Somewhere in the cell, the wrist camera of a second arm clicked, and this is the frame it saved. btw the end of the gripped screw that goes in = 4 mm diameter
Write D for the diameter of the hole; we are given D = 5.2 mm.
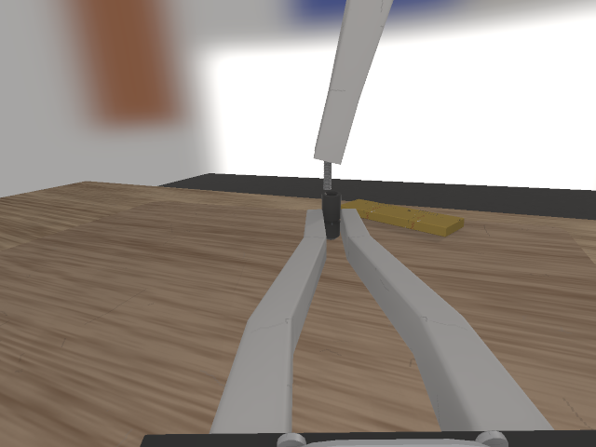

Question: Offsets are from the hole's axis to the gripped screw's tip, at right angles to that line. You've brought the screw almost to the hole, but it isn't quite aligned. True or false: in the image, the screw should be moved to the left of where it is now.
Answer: False
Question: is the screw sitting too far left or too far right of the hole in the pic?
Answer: too far left
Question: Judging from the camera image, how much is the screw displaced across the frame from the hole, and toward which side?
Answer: 2 mm toward the left
